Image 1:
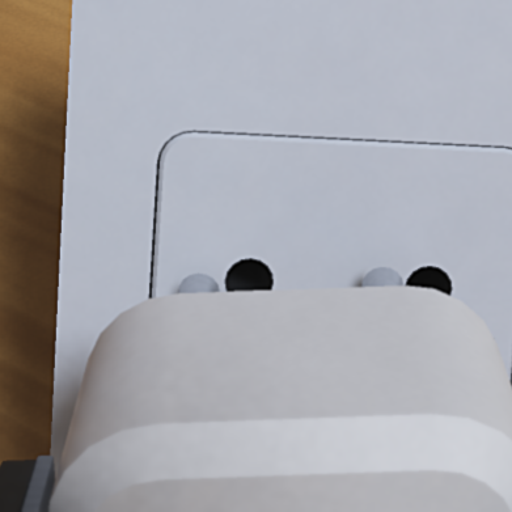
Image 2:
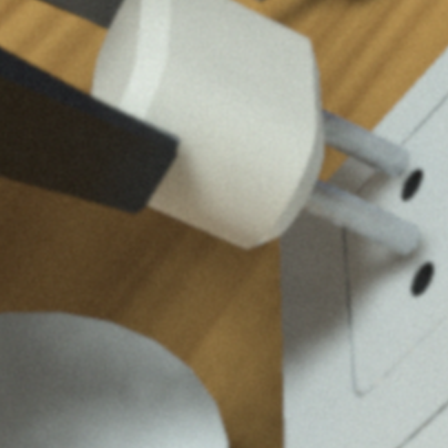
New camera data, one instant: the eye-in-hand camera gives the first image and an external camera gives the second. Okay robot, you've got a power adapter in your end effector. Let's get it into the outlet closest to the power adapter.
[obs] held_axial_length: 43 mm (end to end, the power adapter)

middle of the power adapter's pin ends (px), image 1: [290, 287]
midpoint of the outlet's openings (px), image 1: [339, 285]
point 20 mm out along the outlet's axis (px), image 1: [366, 368]
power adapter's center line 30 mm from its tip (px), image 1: [296, 453]
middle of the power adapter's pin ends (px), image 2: [408, 202]
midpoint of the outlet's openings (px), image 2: [417, 230]
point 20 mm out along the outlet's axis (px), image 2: [292, 166]
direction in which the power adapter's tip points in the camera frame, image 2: [0.85, 0.38, 0.37]
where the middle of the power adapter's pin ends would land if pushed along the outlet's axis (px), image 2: [414, 205]
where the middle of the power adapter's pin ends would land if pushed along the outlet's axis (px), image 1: [289, 283]
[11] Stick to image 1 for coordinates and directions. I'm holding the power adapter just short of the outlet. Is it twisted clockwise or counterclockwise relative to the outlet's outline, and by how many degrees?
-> Counterclockwise, 6.3 degrees.
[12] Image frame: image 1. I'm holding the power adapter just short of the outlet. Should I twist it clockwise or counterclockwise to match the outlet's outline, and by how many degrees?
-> Clockwise, 6.3 degrees.
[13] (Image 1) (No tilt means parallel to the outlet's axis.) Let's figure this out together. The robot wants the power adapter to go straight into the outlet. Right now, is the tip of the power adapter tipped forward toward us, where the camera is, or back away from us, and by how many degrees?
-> Forward toward us, 3.5 degrees.
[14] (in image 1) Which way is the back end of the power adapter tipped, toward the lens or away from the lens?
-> Away from the lens
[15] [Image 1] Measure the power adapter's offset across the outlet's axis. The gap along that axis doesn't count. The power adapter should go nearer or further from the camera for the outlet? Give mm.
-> Further, 1.7 mm.
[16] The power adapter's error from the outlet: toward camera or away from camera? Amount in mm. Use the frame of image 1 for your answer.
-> Toward camera, 1.7 mm.
